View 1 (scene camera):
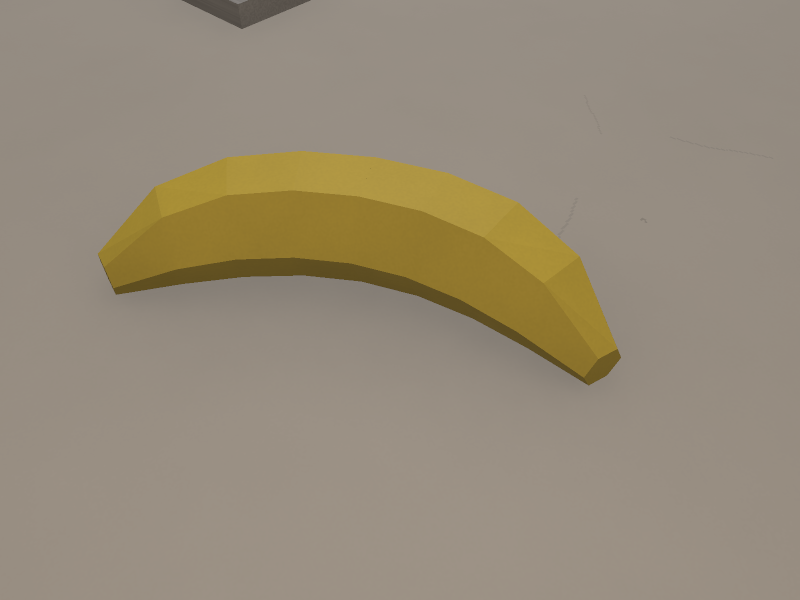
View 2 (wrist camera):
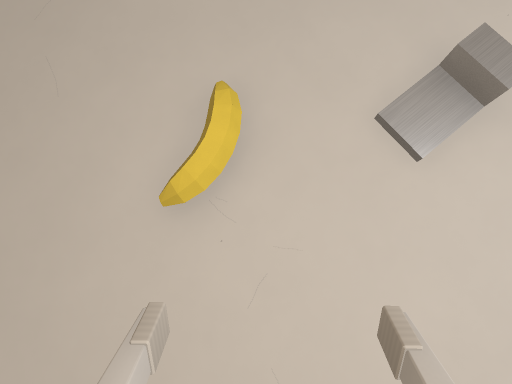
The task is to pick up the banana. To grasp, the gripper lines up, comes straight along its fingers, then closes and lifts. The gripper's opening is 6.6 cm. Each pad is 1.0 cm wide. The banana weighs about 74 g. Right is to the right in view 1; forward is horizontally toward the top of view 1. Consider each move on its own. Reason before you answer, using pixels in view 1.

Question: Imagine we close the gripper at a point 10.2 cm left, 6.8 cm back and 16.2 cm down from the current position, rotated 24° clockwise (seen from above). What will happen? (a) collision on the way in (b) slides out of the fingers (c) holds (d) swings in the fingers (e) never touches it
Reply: Open fingertips: [364, 325] and [428, 166]
Their height above the table: 1.2 cm
Way in: clear.
The fingers overlap it by 2.4 cm from their tips.
Width at the pads: 3.4 cm
Once gripped, the pads press on it about 10° from head-on.
Weight: about 74 g
Center of mass: [362, 239]
The pads can hold that.
Answer: c

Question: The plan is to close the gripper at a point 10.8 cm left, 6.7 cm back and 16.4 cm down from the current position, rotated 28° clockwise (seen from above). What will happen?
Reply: Open fingertips: [332, 323] and [418, 170]
Their height above the table: 1.0 cm
Way in: clear.
The fingers overlap it by 2.6 cm from their tips.
Width at the pads: 3.3 cm
Once gripped, the pads press on it head-on.
Weight: about 74 g
Center of mass: [362, 239]
The pads can hold that.
Answer: It's held firmly, and lifts cleanly.

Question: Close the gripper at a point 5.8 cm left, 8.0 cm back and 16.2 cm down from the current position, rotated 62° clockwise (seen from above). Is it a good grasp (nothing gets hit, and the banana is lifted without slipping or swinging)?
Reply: Open fingertips: [476, 324] and [656, 218]
Their height above the table: 1.2 cm
Way in: clear.
The fingers overlap it by 1.2 cm from their tips.
They meet a corner or a slope.
That's too steep for friction to hold.
Answer: No.
